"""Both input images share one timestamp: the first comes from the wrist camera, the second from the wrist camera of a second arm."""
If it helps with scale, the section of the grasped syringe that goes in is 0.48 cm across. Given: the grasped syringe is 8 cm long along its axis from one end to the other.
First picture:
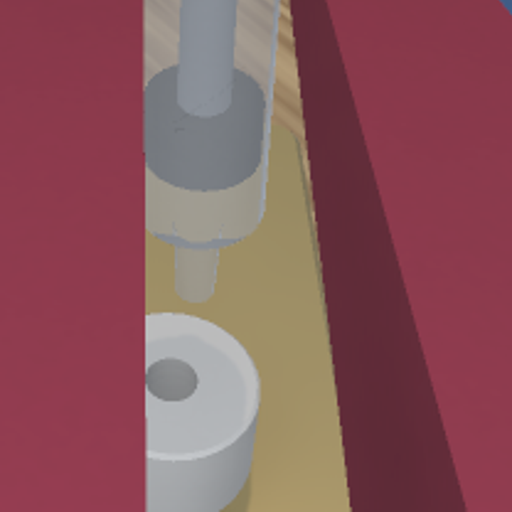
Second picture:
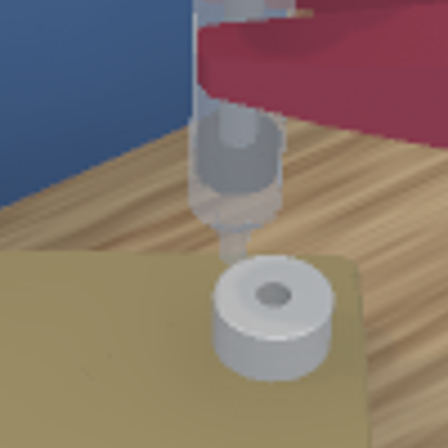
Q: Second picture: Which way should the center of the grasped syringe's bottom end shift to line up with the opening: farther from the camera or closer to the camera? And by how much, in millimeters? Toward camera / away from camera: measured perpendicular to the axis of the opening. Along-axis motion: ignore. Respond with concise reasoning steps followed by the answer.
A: The second picture: tip at (232,255), opening at (273,294)
The first picture: tip at (194,288), opening at (171,379)
Let g be the gap along the axis, d the offset away from the second picture's camera, and s the offset to the right in the second picture
s ≈ -6.4 mm
In the second picture it looks 5.3 mm out along the axis: 0.71 g + 0.7 d + 0.01 s = 5.3
In the first picture it looks 1.5 mm across the axis (right is positive): 1.0 d + 0.05 s = 1.5
Solving: g = 5.8 mm, d = 1.8 mm
So: closer, 1.8 mm
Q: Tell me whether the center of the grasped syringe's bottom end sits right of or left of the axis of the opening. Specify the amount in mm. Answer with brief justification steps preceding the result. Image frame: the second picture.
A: Tip at (232,255), opening at (273,294)
Gap along the axis ≈ 5.8 mm
Pushed straight in, it lands at (231,283)
Its miss has a component of 43.1 px left
Scale that way ≈ 6.78 px/mm
Offset = 43.1 / 6.78 = 6.4 mm
So: left, 6.4 mm
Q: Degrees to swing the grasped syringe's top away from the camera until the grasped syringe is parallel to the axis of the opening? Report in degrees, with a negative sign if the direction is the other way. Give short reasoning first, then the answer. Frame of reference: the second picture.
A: Tip at (232,255)
30 mm back along its center line: (239,101)
If it were straight, that would be at (239,95)
The difference has a component of 5.6 px closer to the camera
At about 4.71 px/mm, that's 5.6 / 4.71 = 1.2 mm
Its top leans asin(1.2 / 30) = 2° that way, so its tip points farther from the camera
So: 2
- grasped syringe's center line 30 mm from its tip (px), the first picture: (206,45)
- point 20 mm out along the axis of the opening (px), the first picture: (186,225)
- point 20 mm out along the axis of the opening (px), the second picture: (280,193)
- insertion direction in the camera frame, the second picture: [0.02, 0.70, 0.72]
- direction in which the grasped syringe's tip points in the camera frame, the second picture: [0.02, 0.67, 0.75]
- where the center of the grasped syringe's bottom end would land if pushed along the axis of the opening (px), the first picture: (190,330)
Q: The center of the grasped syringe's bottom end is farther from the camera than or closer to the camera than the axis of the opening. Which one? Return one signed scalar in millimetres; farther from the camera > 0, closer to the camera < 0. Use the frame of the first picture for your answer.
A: 6.5
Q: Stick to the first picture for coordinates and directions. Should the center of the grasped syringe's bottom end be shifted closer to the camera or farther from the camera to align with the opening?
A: closer
